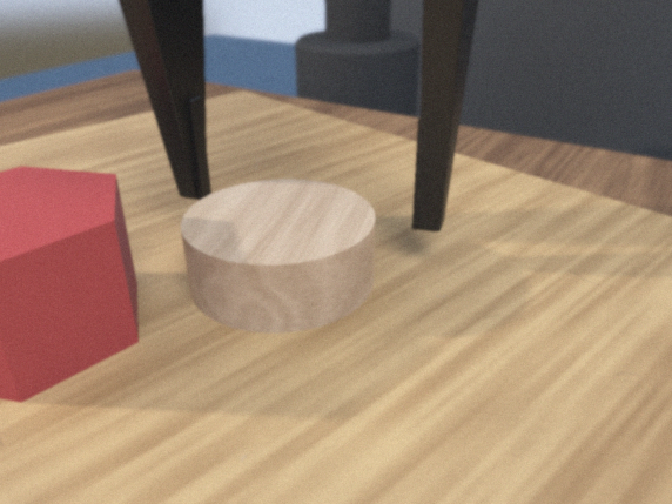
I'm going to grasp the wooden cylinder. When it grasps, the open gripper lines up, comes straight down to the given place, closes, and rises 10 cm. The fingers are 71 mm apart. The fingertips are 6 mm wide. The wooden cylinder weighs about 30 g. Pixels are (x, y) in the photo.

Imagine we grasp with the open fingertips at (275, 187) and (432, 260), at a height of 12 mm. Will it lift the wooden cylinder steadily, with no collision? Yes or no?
No
